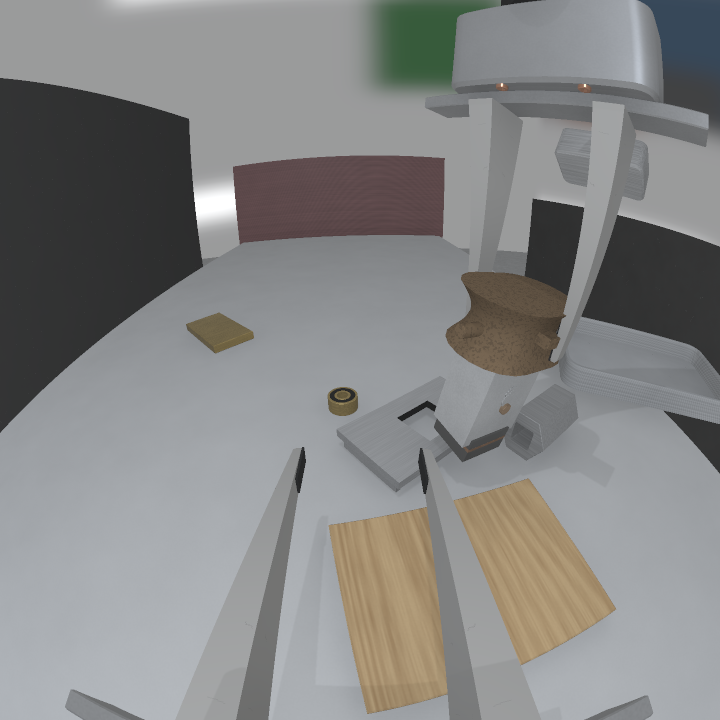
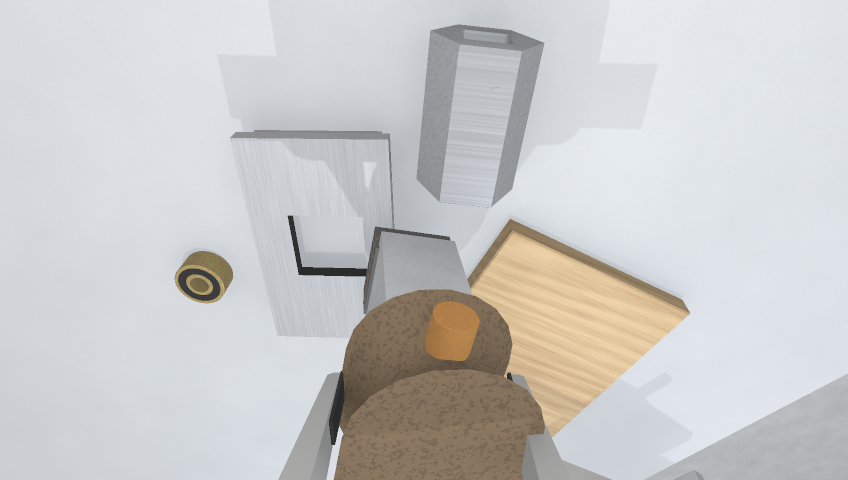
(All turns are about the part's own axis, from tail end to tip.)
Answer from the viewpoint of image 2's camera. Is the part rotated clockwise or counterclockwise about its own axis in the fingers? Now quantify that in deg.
12° clockwise

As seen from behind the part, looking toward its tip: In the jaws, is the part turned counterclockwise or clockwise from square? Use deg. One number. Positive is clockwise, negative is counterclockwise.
+12
